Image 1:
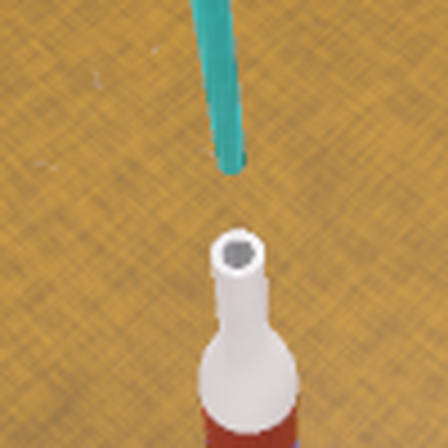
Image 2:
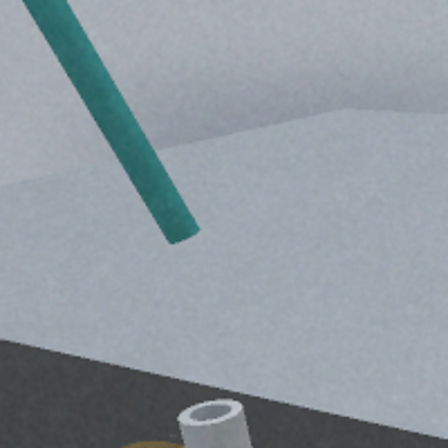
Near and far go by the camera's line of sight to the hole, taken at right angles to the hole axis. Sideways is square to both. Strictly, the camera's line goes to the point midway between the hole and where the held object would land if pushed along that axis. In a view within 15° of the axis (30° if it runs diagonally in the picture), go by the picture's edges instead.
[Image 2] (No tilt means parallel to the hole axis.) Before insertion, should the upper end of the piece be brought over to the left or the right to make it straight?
right
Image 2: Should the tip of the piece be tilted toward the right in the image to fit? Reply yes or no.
no
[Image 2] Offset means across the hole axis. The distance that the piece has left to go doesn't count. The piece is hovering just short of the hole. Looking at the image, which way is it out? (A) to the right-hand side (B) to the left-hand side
A
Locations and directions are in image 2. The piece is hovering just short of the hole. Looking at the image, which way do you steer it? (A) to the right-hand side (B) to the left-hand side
B
